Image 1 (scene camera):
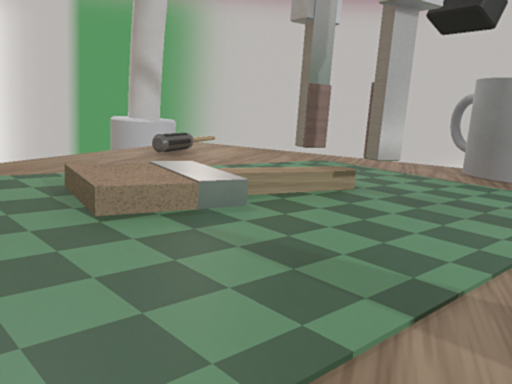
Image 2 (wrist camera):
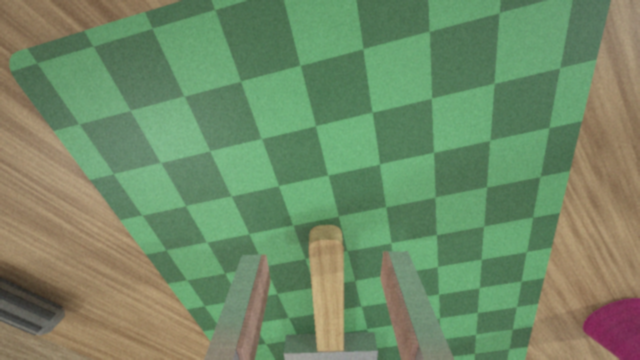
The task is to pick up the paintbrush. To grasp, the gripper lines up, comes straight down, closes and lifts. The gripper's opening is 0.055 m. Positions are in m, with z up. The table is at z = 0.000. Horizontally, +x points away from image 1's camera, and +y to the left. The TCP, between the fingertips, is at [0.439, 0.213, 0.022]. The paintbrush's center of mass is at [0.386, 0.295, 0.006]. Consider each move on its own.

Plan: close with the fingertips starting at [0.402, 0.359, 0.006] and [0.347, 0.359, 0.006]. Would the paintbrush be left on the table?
Yes.

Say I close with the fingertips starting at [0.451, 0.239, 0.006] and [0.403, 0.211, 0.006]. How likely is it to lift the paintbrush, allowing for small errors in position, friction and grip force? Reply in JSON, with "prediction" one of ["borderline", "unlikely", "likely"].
{"prediction": "likely"}

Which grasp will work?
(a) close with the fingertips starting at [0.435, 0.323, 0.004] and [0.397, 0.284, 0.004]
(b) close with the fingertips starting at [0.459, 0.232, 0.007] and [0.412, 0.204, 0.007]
(b)

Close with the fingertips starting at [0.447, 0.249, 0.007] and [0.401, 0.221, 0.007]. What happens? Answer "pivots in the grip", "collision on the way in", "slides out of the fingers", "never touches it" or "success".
success

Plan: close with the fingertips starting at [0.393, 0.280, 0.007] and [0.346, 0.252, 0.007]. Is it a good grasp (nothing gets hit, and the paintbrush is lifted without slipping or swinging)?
No

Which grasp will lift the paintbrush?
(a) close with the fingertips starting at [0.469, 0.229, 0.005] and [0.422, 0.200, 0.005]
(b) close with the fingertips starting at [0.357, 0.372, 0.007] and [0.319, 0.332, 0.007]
(a)
